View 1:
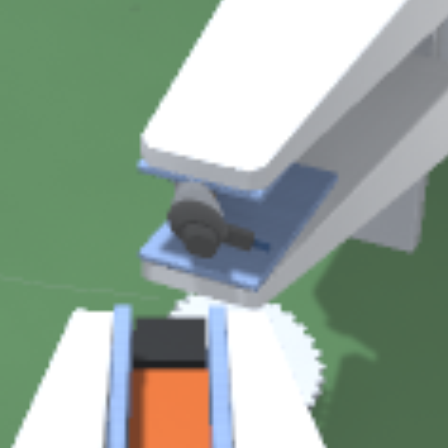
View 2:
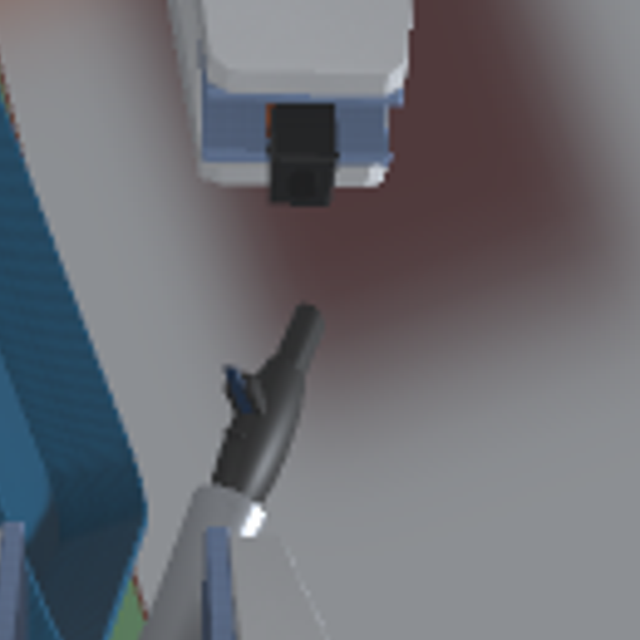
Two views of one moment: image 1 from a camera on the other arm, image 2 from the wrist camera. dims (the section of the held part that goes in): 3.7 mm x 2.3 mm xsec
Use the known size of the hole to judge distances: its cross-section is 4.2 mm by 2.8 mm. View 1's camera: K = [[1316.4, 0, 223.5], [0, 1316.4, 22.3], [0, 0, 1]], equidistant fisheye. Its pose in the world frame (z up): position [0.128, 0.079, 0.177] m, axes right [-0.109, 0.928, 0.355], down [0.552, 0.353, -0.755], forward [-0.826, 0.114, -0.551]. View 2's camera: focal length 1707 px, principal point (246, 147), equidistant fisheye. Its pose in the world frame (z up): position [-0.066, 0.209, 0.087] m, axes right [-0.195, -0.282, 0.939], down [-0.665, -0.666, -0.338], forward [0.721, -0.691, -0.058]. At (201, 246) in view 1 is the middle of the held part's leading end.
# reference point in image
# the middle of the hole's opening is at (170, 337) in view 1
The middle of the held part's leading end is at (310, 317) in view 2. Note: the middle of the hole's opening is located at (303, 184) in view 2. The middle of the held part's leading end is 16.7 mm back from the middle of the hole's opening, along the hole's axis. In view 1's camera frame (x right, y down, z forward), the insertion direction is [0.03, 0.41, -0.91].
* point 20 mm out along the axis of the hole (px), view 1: (171, 226)
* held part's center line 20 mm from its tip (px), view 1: (195, 211)
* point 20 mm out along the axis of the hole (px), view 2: (313, 372)
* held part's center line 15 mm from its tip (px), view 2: (247, 465)
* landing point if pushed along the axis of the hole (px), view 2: (302, 160)
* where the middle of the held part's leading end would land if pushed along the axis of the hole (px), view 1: (203, 341)

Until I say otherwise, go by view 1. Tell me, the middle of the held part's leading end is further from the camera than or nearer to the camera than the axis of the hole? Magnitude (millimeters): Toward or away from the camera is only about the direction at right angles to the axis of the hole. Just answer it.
further, 0.5 mm

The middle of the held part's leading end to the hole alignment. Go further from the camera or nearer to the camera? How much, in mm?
nearer, 0.5 mm

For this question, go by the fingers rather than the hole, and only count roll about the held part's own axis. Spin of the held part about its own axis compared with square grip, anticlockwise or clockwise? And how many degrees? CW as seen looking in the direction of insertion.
Can't tell exactly from this view: somewhere between 3.0 deg anticlockwise and 32.0 deg anticlockwise. I'd look again from closer, or from another side.

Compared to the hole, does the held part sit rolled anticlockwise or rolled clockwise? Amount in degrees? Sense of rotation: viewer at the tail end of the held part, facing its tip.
Can't tell exactly from this view: probably between 2.0 deg clockwise and 26.0 deg anticlockwise. A closer look or another angle would help.

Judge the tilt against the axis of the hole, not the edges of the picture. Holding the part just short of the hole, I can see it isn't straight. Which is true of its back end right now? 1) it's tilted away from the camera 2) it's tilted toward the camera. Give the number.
1

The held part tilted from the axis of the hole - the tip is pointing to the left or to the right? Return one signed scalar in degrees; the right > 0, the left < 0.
1.2

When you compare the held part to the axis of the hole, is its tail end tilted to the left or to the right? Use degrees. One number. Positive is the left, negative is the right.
1.2

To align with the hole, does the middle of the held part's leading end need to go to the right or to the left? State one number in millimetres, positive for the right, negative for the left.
-3.3

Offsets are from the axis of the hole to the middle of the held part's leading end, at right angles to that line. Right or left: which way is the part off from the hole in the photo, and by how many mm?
Right, 3.3 mm

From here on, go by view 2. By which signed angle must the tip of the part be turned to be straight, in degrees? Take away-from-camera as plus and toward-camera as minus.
-2.0°
